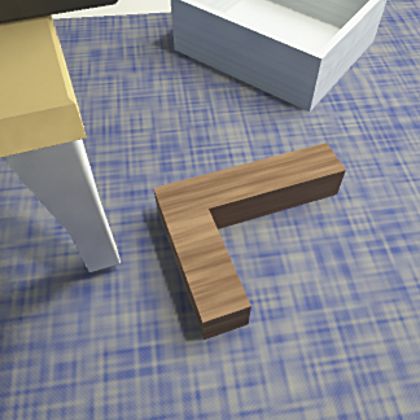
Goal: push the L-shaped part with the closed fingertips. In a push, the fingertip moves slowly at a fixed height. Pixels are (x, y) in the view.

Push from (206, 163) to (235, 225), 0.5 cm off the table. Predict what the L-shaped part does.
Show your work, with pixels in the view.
In the view, it goes mostly down.
The center of mass is at (235, 218).
The push's line passes through the center of mass.
Pushing down, through the center of mass, slides it with almost no turn.
Answer: It slides along with almost no turn.
